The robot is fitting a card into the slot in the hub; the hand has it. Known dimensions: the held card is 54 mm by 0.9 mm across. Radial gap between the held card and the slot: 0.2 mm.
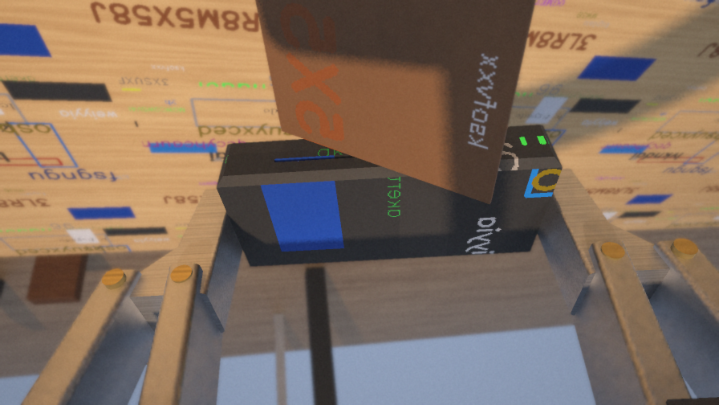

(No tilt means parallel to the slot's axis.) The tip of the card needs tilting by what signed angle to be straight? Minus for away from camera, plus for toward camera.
-4°
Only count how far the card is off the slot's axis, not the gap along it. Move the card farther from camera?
Yes
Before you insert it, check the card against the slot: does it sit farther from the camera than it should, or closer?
Closer
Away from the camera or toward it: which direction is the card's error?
Toward the camera.
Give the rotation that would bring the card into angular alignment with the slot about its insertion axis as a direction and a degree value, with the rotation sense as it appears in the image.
anticlockwise 33 deg
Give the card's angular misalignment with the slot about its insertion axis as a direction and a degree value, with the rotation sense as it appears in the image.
clockwise 33 deg
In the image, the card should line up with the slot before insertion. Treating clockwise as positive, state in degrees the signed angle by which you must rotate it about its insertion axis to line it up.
-33°
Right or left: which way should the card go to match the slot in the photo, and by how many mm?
Right, 2.3 mm
